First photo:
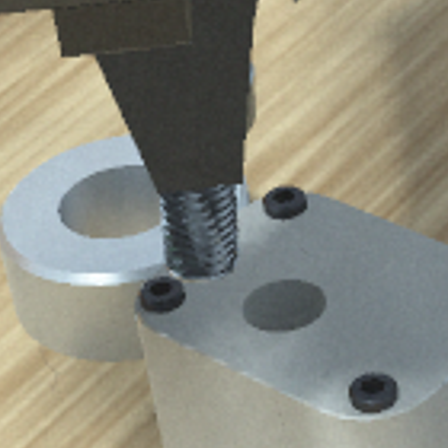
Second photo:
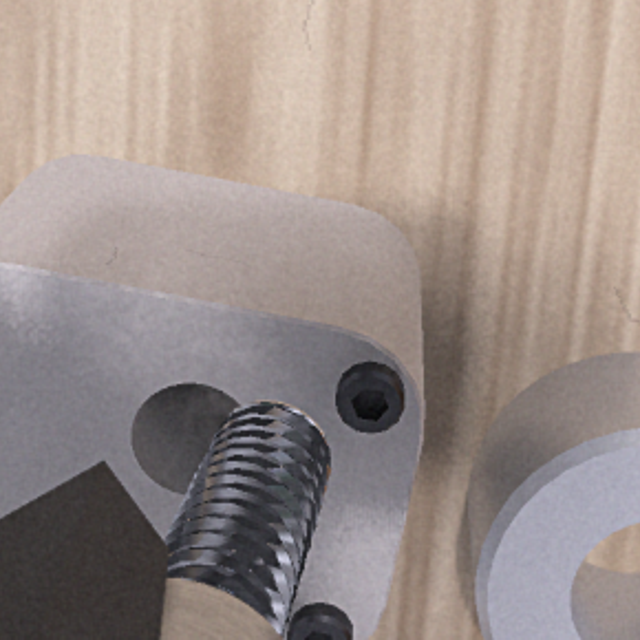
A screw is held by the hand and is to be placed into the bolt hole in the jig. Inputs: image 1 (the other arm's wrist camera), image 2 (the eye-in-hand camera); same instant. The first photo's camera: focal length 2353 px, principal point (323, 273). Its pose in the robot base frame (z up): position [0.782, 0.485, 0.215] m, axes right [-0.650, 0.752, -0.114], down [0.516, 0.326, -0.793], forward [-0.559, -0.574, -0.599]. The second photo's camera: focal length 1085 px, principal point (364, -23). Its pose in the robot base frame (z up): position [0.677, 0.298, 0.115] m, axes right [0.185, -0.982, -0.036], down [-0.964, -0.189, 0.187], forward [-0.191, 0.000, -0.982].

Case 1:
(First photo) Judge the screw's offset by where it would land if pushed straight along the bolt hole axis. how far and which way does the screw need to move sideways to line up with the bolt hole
9.6 mm right
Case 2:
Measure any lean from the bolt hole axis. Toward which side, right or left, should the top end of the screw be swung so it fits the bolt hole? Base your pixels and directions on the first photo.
left
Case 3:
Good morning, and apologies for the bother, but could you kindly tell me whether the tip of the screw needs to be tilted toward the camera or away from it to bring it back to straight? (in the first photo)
Toward
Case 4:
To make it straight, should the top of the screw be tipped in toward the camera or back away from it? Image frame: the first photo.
It should be tipped 4 degrees back away from the camera.
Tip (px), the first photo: (201, 260)
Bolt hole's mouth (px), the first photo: (284, 305)
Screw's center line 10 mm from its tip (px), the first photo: (198, 200)
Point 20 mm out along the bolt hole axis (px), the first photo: (264, 182)
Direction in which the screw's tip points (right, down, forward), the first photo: [0.01, 0.76, 0.65]
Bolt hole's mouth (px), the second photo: (193, 440)
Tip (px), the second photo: (273, 452)
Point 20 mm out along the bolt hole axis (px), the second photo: (139, 609)
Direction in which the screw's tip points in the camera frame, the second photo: [0.15, -0.19, 0.97]
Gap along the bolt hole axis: 8.6 mm
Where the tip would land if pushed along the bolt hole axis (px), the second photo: (285, 392)
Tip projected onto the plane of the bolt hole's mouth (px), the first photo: (211, 312)
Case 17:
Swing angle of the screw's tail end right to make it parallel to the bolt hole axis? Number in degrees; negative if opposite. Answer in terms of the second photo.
6
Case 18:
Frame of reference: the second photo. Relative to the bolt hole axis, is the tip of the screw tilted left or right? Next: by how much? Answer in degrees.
Right, 6 deg
